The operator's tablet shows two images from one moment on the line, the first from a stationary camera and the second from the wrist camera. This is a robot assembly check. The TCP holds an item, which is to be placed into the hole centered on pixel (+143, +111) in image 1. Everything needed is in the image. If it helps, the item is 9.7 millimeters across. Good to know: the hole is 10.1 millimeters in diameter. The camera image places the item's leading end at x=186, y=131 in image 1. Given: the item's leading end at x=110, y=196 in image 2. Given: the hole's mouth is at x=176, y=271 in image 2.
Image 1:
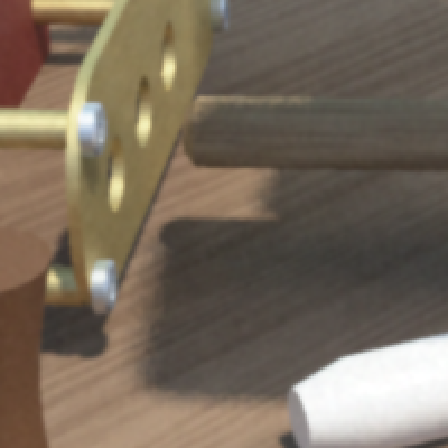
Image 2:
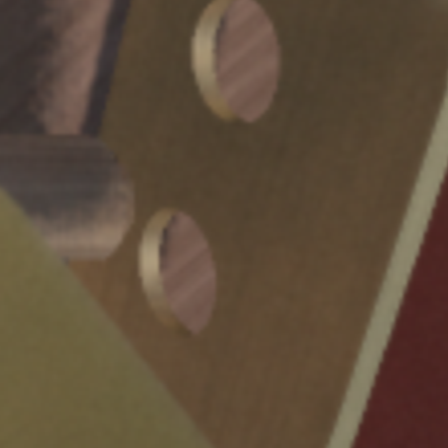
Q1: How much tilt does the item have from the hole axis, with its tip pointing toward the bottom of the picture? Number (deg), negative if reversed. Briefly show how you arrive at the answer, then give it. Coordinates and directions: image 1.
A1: Tip at x=186, y=131
30 mm back along its center line: x=404, y=134
If it were straight, that would be at x=404, y=134
The difference has a component of 0.0 px toward the top of the picture
At about 7.4 px/mm, that's 0.0 / 7.4 = 0.0 mm
Its tail end leans asin(0.0 / 30) = 0° that way
Answer: 0
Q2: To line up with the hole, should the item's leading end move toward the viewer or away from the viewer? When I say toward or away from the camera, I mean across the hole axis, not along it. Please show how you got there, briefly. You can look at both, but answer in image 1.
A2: Image 1: tip at x=186, y=131, hole at x=143, y=111
Image 2: tip at x=110, y=196, hole at x=176, y=271
Let g be the gap along the axis, d the offset away from image 1's camera, and s the offset downward in image 1
s ≈ 2.7 mm
In image 1 it looks 6.0 mm out along the axis: 0.98 g + 0.2 d = 6.0
In image 2 it looks -5.7 mm across the axis (down is positive): 0.51 d - 0.86 s = -5.7
Solving: g = 7.5 mm, d = -6.6 mm
Answer: Away
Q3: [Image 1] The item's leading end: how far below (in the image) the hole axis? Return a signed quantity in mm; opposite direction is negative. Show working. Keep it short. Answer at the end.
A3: Tip at x=186, y=131, hole at x=143, y=111
Gap along the axis ≈ 7.4 mm
Pushed straight in, it lands at x=133, y=130
Its miss has a component of 19.5 px toward the bottom of the picture
Scale that way ≈ 7.24 px/mm
Offset = 19.5 / 7.24 = 2.7 mm
Answer: 2.7
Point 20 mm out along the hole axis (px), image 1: x=285, y=113
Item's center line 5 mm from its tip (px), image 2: x=50, y=196
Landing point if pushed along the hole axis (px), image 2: x=200, y=197
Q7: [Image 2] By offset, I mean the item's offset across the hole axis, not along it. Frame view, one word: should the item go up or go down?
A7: down
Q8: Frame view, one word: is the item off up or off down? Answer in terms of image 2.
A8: up
